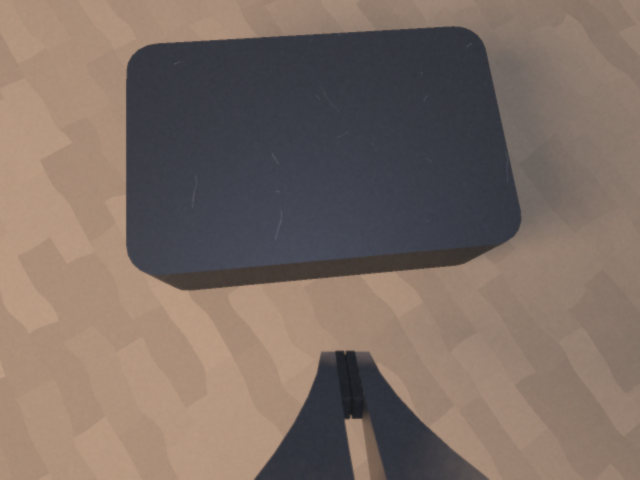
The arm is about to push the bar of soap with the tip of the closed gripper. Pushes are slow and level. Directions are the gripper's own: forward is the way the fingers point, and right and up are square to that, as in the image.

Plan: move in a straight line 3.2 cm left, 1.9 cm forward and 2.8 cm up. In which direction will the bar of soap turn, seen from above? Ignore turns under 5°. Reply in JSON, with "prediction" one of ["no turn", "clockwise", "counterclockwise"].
{"prediction": "clockwise"}
